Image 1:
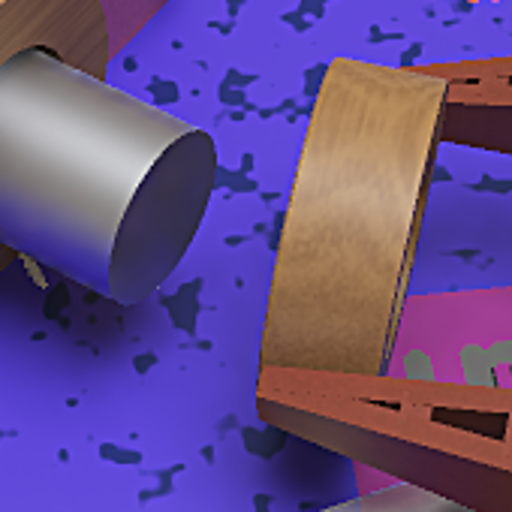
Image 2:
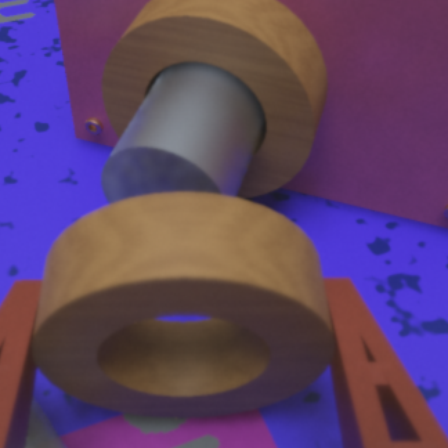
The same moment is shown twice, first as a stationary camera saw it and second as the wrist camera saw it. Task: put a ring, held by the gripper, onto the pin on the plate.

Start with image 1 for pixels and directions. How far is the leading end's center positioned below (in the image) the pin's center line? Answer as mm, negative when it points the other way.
-5.1
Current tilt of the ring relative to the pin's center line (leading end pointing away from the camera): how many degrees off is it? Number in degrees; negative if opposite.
-14
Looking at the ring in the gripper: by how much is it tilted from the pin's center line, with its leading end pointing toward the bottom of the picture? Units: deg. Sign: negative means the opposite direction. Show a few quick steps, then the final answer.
Leading end at (298, 232)
10 mm back along its center line: (387, 252)
If it were straight, that would be at (376, 271)
The difference has a component of 22.0 px toward the top of the picture
At about 9.23 px/mm, that's 22.0 / 9.23 = 2.4 mm
Its tail end leans asin(2.4 / 10) = 14° that way, so its leading end points toward the bottom of the picture
Answer: +14
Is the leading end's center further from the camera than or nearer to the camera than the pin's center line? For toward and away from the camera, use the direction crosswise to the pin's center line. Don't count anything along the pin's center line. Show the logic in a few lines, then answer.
Image 1: leading end at (298, 232), pin at (163, 218)
Image 2: leading end at (183, 281), pin at (162, 199)
Let g be the gap along the axis, d the offset away from image 1's camera, and s the offset downward in image 1
s ≈ -5.1 mm
In image 1 it looks 13.9 mm out along the axis: 0.92 g + 0.38 d = 13.9
In image 2 it looks 8.0 mm across the axis (right is positive): 0.82 d - 0.57 s = 8.0
Solving: g = 12.5 mm, d = 6.2 mm
Answer: further
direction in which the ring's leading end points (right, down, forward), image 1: [-0.97, -0.22, 0.10]
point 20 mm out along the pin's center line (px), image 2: (111, 299)
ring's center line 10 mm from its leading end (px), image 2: (183, 343)
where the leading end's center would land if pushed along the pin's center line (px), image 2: (209, 220)
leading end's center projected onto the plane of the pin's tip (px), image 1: (203, 186)
